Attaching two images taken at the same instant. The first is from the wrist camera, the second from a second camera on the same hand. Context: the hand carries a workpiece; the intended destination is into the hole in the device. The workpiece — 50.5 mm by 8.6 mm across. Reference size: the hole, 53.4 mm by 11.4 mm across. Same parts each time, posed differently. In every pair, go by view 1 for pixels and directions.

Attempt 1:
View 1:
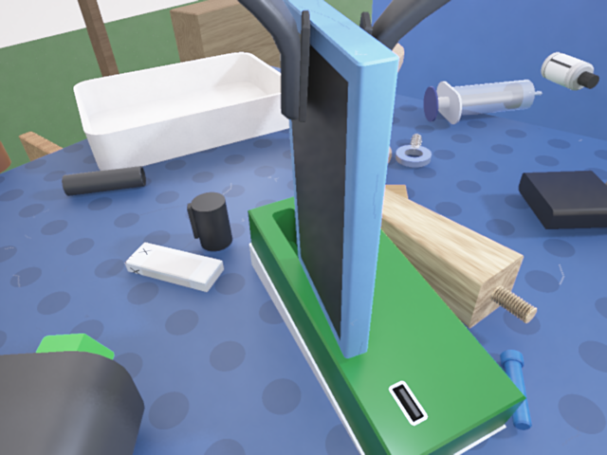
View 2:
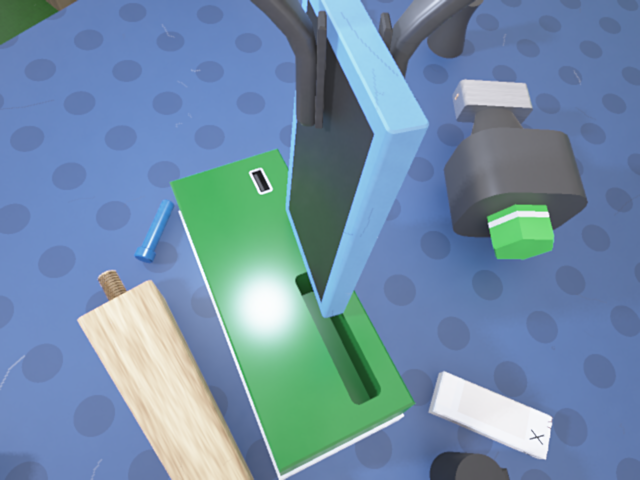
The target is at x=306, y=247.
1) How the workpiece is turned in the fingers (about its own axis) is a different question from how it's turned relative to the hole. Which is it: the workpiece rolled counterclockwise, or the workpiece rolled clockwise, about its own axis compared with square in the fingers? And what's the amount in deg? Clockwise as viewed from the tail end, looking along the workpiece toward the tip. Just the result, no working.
Counterclockwise, 18°

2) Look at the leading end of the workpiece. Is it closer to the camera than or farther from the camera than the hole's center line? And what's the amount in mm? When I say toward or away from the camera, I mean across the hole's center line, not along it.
Closer, 29.0 mm

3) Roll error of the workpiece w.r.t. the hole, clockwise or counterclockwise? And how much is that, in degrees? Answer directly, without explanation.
Clockwise, 7°

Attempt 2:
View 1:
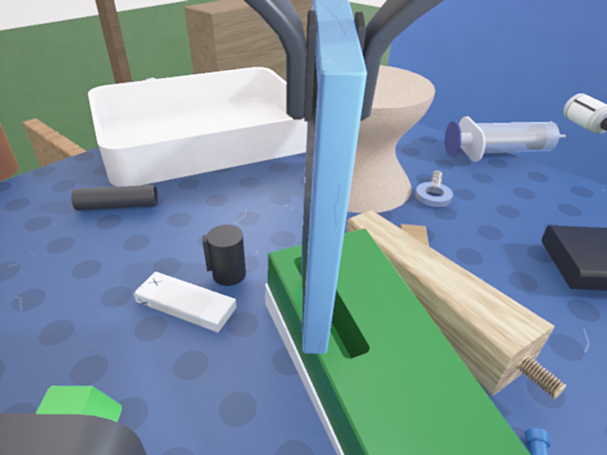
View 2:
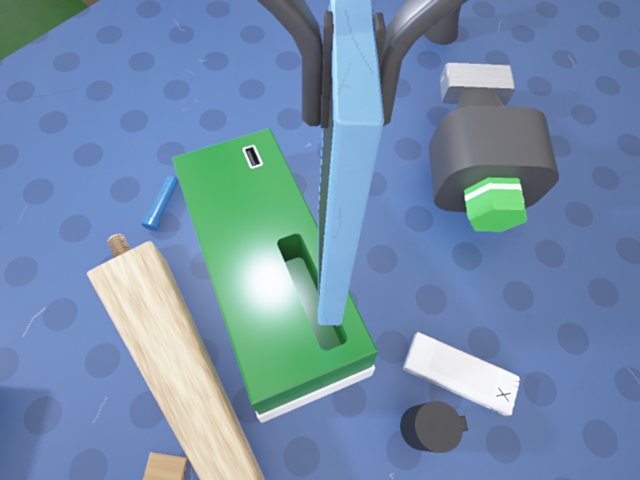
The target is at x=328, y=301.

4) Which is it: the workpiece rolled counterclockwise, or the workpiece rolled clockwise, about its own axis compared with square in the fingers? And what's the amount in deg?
0°

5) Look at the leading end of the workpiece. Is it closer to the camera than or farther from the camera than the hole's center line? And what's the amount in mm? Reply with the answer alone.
Closer, 6.4 mm

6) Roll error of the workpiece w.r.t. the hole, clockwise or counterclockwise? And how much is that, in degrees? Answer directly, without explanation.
Clockwise, 22°
